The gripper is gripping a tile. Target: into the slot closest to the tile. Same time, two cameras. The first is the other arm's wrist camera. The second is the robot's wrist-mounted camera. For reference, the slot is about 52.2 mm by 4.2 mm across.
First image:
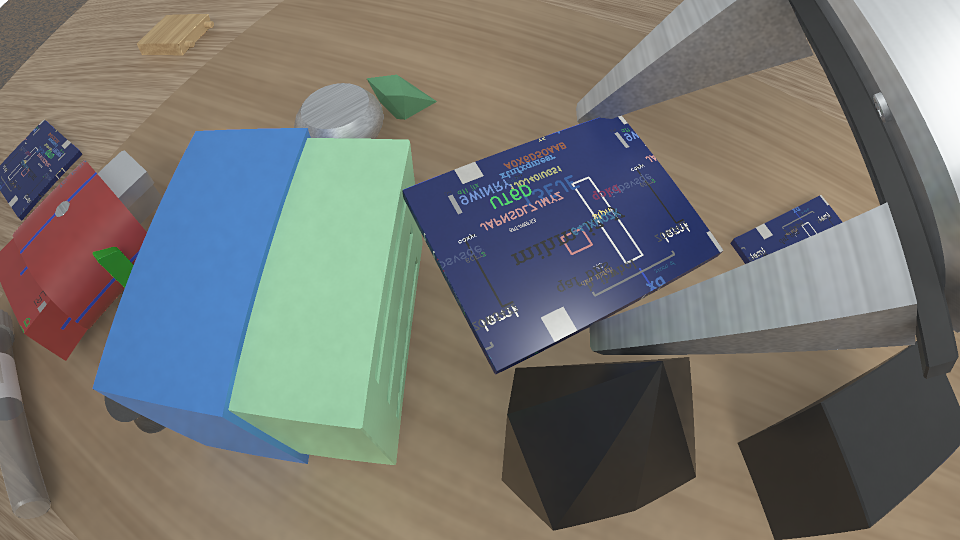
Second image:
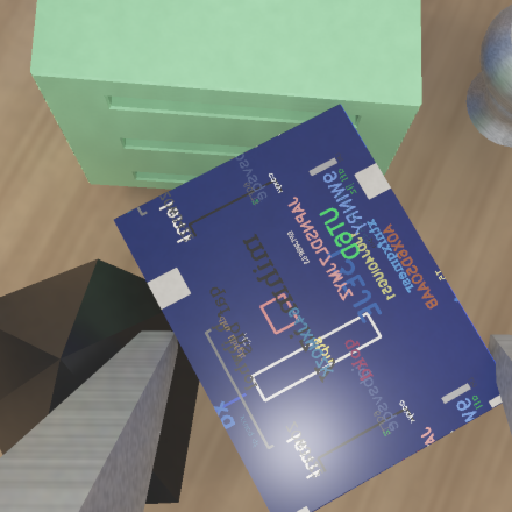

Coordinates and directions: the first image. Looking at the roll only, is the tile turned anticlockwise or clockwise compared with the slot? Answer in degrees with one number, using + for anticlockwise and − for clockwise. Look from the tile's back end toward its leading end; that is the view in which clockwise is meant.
+6
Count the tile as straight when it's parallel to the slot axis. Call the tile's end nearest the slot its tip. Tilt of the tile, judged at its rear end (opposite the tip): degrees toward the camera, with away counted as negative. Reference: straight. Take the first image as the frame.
-14°
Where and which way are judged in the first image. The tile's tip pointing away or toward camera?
toward
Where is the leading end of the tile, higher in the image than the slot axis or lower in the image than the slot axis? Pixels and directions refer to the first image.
higher
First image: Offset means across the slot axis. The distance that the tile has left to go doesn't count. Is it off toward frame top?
Yes
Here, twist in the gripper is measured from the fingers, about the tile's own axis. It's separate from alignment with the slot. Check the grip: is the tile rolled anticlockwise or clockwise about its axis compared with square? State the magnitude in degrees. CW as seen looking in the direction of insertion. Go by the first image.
0 degrees
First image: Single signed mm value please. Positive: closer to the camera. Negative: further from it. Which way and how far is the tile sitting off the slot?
2.9
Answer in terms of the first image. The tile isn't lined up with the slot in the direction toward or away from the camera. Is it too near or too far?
Too near
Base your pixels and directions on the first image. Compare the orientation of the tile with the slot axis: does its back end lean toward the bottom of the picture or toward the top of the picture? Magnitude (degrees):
27 degrees up
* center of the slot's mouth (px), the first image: [392, 276]
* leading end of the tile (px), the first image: [444, 276]
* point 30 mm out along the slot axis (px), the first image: [515, 284]
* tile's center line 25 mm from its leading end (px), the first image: [536, 236]
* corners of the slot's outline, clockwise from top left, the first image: [405, 187], [407, 197], [378, 381], [375, 376]
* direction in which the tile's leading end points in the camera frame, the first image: [-0.89, 0.39, -0.23]
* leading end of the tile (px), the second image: [229, 163]
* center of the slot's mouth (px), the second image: [235, 112]
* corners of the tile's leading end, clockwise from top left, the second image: [112, 219], [340, 103], [339, 112], [118, 225]
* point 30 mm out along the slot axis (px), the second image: [230, 248]
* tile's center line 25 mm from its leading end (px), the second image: [288, 268]
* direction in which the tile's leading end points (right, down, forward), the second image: [-0.49, -0.87, 0.12]
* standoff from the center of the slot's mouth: 13.1 mm
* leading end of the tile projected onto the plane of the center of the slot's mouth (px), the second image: [232, 104]
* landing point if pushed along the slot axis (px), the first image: [390, 273]
